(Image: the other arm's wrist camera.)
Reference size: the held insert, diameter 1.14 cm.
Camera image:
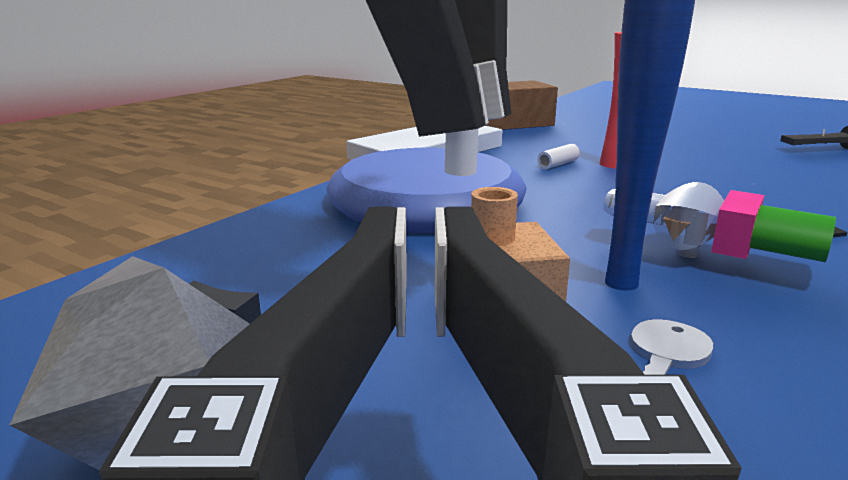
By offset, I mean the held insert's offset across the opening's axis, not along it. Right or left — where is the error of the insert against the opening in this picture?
Left
